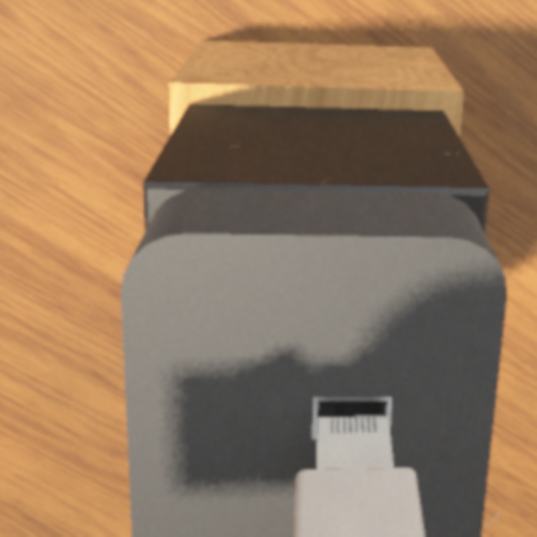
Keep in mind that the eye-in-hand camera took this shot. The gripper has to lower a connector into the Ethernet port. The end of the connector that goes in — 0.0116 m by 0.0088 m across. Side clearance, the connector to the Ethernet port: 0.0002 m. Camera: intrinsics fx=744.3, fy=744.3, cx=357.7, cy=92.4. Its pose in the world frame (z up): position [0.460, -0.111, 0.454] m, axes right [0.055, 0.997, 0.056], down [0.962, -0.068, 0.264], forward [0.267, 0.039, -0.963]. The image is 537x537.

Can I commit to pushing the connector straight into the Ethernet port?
No. Turn the connector 2° clockwise, as seen from its back end. Then push it straight in.
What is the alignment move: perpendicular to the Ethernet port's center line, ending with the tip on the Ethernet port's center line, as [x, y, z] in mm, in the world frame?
[0.0, 0.0, 0.0]
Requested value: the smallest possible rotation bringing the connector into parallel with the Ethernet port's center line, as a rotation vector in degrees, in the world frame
[-1, 0, 0]
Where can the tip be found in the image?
(352, 432)
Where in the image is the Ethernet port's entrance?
(351, 418)
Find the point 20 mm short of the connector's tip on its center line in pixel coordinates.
(356, 532)
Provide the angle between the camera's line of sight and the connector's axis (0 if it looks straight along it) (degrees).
40°
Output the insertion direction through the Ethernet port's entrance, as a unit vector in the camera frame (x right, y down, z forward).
[-0.06, -0.26, 0.96]
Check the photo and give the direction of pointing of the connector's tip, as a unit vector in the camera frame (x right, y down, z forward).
[-0.03, -0.26, 0.96]
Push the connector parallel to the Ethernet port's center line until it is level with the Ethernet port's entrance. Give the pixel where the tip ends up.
(351, 418)
